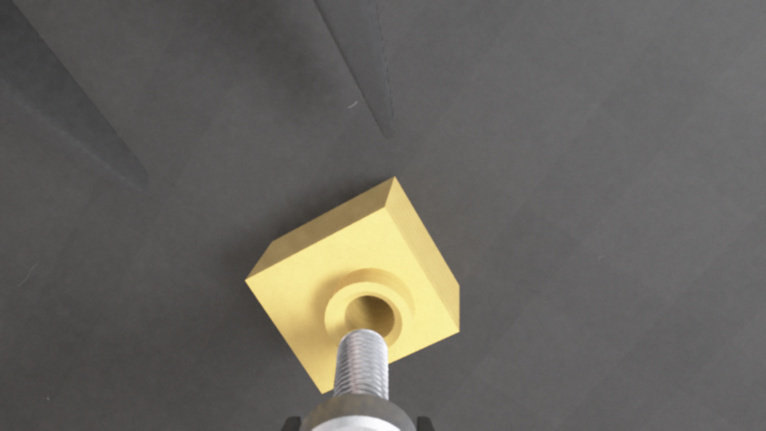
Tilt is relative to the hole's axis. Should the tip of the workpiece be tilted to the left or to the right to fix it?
The tip should be tilted to the right.
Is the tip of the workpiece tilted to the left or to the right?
The tip is tilted to the left.
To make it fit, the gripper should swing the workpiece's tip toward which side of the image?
Right
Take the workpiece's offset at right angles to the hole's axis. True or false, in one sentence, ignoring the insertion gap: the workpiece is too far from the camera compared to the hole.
True, it is too far from the camera.
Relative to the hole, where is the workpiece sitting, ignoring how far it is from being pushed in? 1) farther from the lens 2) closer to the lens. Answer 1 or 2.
1
